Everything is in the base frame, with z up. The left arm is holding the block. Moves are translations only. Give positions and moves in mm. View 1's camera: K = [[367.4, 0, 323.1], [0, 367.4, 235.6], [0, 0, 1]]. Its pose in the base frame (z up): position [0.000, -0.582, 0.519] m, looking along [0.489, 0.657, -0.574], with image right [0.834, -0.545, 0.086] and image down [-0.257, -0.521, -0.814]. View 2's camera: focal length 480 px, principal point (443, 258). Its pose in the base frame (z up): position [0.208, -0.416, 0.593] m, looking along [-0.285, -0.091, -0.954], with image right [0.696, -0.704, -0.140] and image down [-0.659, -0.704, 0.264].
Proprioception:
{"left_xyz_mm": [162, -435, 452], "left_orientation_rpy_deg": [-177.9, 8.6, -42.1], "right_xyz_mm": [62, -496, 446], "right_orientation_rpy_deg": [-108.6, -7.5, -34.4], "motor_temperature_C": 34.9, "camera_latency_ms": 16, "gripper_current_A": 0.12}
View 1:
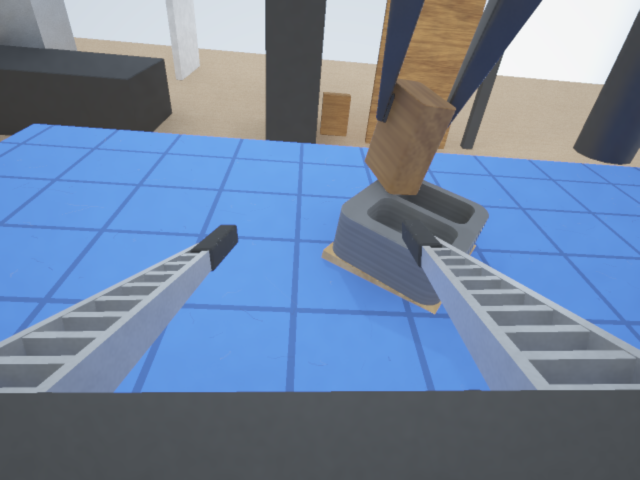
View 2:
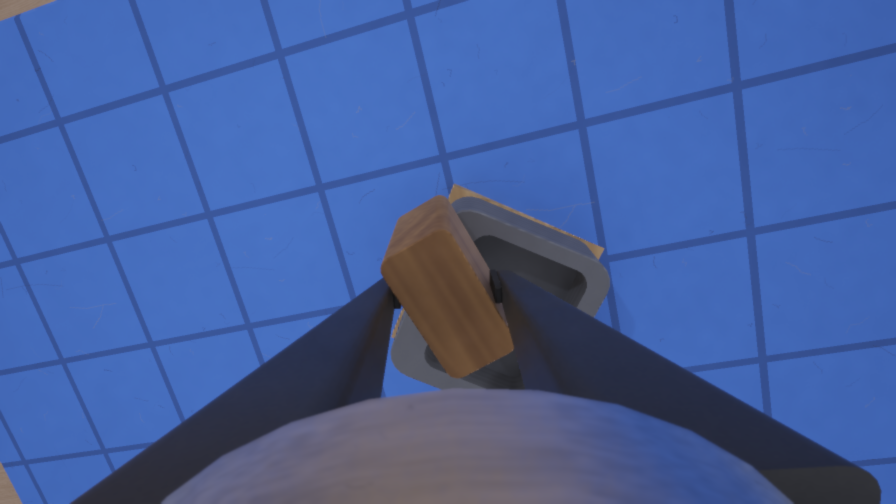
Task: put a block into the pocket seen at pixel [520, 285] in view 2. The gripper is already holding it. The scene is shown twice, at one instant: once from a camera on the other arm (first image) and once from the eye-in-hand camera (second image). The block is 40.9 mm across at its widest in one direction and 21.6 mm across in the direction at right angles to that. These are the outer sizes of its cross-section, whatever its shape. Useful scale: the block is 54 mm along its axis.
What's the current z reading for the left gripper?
452
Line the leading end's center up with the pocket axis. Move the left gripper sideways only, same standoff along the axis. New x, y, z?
[173, -465, 449]
